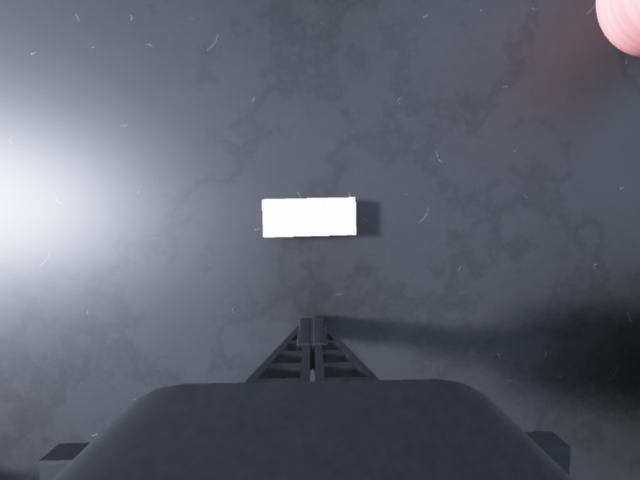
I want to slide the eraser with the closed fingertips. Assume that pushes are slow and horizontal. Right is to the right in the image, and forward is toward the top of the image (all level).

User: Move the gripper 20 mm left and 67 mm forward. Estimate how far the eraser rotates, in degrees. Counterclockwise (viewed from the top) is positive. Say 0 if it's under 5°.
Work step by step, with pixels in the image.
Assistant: The push goes from (312, 328) to (279, 218).
In the image, it goes mostly up.
The center of mass is at (309, 217).
The push's line passes left of the center of mass.
Pushing up, left of the center of mass, turns it clockwise.
Answer: -31
